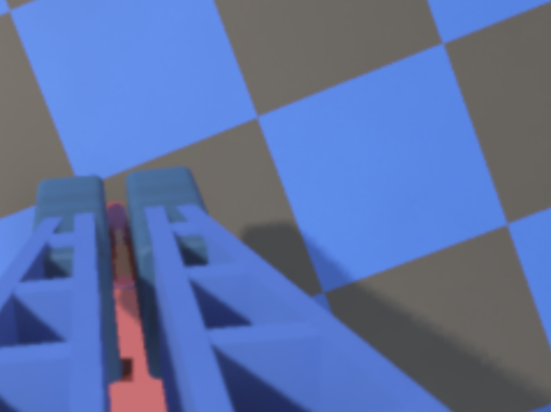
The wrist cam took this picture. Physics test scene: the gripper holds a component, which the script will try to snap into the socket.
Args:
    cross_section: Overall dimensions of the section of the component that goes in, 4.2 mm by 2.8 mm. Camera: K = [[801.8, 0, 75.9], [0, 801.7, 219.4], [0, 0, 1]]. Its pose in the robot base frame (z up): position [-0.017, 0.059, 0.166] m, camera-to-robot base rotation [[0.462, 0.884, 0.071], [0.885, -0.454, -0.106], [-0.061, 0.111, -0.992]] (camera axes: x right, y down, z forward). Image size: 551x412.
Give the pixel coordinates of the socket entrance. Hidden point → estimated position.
(124, 370)
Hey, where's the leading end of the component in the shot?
(115, 213)
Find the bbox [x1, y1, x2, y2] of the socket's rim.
[115, 358, 133, 382]
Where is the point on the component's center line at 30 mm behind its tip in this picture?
(122, 259)
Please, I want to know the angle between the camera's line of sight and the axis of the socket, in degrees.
17°
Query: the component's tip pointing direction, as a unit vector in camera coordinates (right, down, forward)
[0.01, -0.24, 0.97]
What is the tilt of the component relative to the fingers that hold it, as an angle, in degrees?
9°
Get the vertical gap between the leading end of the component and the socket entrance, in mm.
2.6 mm
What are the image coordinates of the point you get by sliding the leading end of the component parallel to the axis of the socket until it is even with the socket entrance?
(116, 212)
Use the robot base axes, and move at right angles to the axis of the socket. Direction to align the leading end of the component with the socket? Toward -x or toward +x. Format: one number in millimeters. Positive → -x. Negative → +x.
-28.2
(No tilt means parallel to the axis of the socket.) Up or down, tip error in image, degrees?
Up 7°
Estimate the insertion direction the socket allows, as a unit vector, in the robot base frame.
[0.00, 0.00, -1.00]
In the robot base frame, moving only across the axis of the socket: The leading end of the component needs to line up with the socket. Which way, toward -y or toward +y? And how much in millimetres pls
-y, 12.6 mm
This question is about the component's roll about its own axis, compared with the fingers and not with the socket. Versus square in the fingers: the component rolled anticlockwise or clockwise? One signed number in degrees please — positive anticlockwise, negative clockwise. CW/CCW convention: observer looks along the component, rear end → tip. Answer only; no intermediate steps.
0
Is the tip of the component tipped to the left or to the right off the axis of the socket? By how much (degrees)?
left, 3°
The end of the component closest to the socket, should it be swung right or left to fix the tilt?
It should be swung right.
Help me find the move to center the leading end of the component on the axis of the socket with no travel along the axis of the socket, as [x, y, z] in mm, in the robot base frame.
[28.2, -12.6, 0.0]
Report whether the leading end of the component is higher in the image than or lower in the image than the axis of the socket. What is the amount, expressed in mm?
higher, 30.8 mm
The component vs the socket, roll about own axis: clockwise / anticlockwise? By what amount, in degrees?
anticlockwise, 4°
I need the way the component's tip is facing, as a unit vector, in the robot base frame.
[-0.13, 0.02, -0.99]
